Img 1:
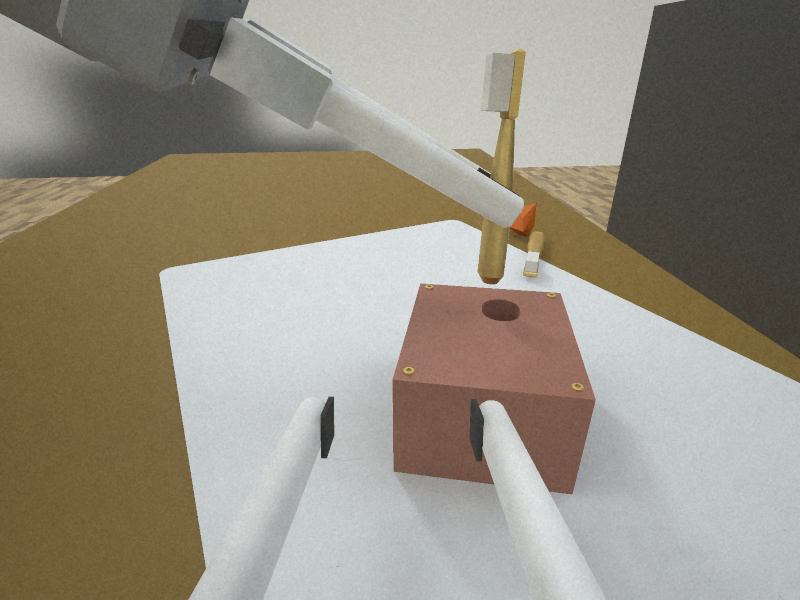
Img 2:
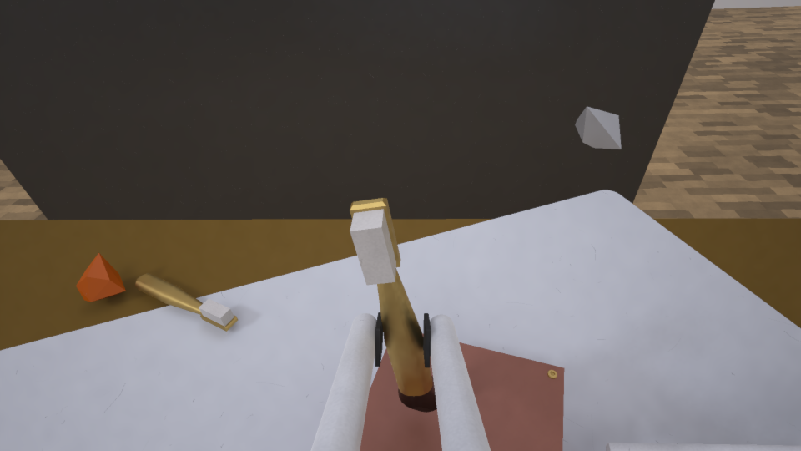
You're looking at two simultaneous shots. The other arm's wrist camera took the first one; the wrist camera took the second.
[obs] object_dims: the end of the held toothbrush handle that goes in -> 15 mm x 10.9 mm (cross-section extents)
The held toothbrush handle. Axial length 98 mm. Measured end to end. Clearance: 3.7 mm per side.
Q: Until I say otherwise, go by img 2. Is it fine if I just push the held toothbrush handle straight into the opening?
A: No. Tilt the held toothbrush handle's upper end 7 degrees right and 4 degrees toward the camera, pivoting on its lower end. Roll it 17 degrees clockwise, as seen from its upper end. Shift the held toothbrush handle 6.5 mm away from the camera. Then slide it straight in.

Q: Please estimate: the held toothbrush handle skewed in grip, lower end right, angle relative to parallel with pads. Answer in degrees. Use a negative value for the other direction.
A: +10

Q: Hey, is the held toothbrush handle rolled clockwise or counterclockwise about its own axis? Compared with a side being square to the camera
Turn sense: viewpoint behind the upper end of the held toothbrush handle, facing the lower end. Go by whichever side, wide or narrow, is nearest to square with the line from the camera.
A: Clockwise
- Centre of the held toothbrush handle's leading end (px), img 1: [489, 281]
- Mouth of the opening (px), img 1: [500, 309]
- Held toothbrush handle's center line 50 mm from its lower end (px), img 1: [502, 173]
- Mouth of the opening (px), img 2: [421, 391]
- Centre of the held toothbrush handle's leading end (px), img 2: [416, 388]
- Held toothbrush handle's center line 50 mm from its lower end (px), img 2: [396, 311]
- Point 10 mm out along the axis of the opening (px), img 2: [421, 380]
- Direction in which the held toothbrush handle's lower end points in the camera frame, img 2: [0.17, 0.80, 0.58]
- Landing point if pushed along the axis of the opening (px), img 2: [417, 405]
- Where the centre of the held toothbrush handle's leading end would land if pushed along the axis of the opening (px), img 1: [486, 308]

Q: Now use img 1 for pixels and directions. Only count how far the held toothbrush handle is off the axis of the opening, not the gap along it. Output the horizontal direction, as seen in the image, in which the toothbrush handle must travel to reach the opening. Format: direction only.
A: right

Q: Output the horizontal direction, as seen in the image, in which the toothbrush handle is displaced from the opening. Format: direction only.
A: left
